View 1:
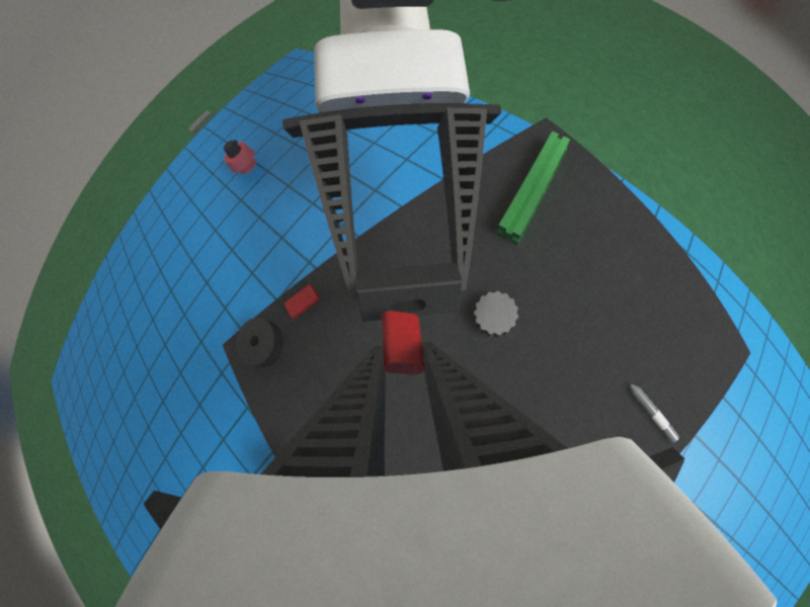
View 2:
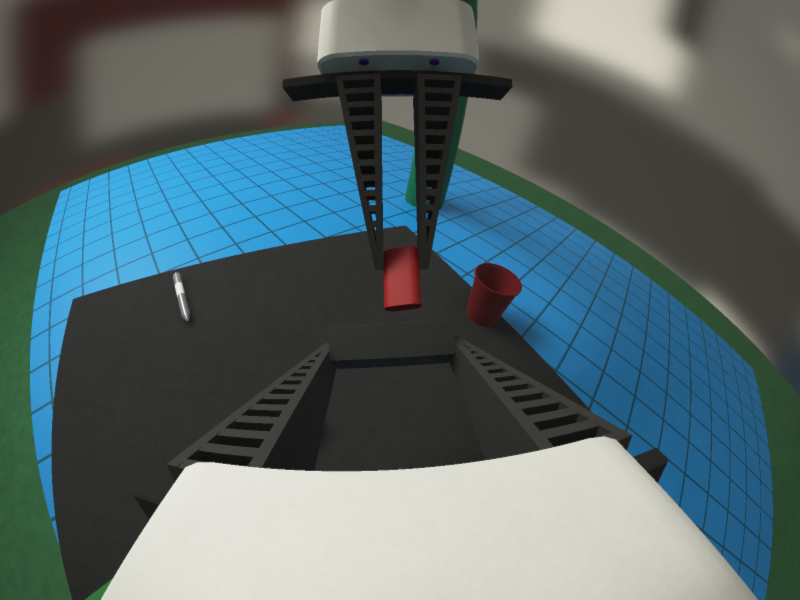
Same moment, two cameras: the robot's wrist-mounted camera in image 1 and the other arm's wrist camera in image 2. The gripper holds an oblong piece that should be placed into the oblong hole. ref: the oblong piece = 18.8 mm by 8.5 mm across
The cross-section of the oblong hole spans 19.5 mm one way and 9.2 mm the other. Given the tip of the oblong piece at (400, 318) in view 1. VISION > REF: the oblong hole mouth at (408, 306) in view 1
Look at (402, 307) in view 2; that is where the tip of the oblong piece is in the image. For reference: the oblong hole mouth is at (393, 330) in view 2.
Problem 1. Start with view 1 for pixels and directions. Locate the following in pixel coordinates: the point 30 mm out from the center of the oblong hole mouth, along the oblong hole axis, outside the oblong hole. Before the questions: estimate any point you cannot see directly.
(415, 351)
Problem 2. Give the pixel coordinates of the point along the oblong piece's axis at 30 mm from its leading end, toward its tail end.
(404, 367)
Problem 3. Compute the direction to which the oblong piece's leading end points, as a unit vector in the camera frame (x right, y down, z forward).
[-0.07, -0.70, 0.71]
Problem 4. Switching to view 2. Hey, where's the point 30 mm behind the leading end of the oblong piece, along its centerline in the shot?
(400, 252)
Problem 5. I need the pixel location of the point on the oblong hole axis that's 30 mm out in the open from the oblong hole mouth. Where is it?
(390, 274)
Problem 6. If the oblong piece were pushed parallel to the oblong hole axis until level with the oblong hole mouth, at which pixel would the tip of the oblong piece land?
(404, 328)
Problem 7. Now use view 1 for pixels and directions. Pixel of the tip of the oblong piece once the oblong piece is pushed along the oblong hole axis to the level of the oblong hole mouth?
(398, 303)
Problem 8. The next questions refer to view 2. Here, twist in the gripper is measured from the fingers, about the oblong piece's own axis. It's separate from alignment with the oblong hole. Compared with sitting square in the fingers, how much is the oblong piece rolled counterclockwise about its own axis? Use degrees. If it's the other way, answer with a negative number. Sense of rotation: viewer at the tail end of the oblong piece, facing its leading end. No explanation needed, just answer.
-18
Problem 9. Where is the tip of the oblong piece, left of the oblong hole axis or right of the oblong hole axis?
Right
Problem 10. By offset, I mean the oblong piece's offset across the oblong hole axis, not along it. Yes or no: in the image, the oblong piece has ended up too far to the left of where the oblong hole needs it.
No
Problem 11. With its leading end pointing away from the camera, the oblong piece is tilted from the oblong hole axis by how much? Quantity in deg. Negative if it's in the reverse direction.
1
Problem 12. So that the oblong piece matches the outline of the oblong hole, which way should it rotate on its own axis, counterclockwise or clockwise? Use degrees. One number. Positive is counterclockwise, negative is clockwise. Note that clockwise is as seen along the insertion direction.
18
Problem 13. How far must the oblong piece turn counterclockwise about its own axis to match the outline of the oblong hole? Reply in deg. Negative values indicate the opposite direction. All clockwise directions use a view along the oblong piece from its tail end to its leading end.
18
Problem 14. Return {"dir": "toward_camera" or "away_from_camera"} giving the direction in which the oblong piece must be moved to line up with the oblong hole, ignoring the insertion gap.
{"dir": "away_from_camera"}
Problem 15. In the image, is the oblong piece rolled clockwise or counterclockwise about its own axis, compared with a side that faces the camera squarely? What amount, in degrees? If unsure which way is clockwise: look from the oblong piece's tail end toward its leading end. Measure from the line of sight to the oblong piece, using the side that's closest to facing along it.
Clockwise, 15 deg
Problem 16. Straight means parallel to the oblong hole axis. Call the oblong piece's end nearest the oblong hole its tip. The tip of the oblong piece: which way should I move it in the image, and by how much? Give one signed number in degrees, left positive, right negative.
-2°
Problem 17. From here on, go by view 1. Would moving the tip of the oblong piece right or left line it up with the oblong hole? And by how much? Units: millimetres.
Right, 5 mm
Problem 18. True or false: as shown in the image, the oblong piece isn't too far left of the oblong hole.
False
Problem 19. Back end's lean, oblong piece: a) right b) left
b
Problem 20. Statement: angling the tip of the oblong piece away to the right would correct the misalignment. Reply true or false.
false
